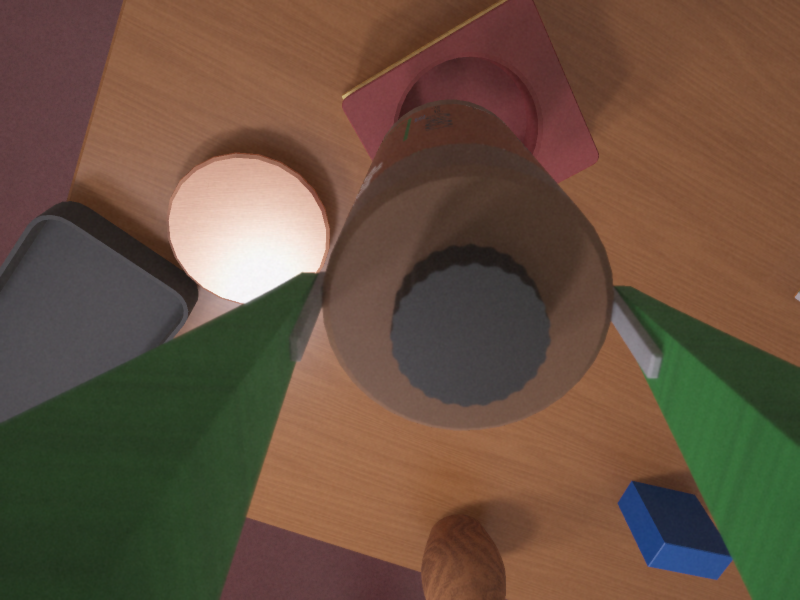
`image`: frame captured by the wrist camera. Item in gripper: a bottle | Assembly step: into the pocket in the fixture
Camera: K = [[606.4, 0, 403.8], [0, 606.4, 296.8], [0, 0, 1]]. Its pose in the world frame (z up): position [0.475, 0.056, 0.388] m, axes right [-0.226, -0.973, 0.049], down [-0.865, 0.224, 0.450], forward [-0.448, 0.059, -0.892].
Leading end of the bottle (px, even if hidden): (448, 176)
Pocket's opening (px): (468, 132)
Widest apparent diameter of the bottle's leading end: 141 px
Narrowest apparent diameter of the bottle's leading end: 137 px
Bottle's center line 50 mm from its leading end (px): (452, 207)
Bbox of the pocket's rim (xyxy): [397, 57, 538, 202]
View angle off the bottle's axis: 12.2°

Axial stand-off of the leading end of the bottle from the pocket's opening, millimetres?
Can't tell exactly when looking along the axis: about 24 to 56 mm. A side view would settle it.
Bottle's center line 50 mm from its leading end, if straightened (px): (457, 203)
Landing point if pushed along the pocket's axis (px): (442, 161)

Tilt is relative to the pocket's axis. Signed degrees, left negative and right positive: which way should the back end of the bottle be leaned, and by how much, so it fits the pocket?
+2.2°

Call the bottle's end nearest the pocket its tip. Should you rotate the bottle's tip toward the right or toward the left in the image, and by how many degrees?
Toward the left, 2.2°

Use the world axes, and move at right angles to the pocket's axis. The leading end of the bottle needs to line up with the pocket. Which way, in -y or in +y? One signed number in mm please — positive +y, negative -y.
-14.7

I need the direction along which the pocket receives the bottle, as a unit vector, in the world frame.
[-0.10, -0.03, -1.00]

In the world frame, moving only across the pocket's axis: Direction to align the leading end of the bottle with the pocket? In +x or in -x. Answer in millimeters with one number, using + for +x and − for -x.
+10.7

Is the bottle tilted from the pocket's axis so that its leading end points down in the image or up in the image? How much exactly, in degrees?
Up, 1.5°

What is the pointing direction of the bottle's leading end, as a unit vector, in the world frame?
[-0.08, -0.07, -0.99]

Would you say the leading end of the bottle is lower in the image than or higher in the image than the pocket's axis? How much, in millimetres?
Lower, 13.9 mm

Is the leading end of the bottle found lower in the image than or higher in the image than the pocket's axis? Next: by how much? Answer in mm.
Lower, 13.9 mm
